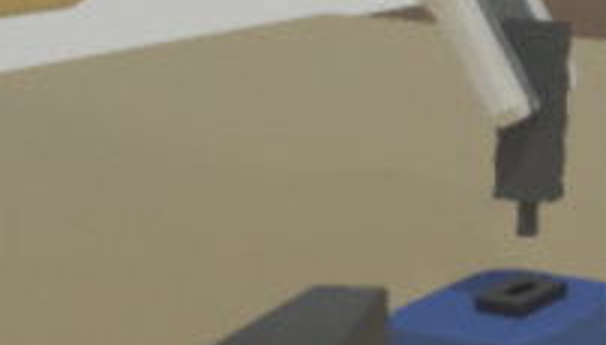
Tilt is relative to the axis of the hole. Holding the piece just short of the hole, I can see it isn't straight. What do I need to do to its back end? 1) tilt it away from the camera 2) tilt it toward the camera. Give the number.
2

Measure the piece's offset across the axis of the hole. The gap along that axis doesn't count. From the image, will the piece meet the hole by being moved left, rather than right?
Yes

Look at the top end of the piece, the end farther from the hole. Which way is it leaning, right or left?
Right
